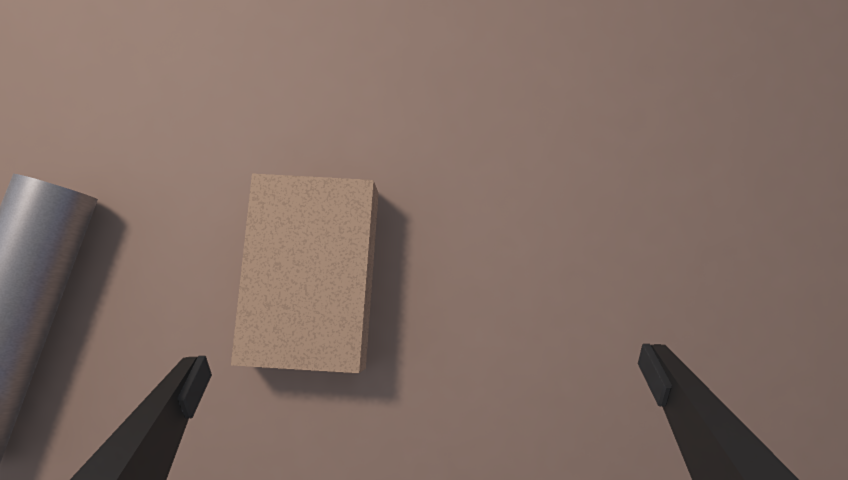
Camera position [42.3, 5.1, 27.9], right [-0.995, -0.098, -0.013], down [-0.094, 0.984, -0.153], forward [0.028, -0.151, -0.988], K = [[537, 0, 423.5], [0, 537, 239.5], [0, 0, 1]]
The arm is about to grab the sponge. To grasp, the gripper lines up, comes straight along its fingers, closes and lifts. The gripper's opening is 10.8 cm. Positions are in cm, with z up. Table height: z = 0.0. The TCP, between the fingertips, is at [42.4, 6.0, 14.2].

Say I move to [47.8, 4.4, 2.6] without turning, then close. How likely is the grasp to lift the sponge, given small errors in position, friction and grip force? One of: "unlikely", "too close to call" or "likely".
too close to call
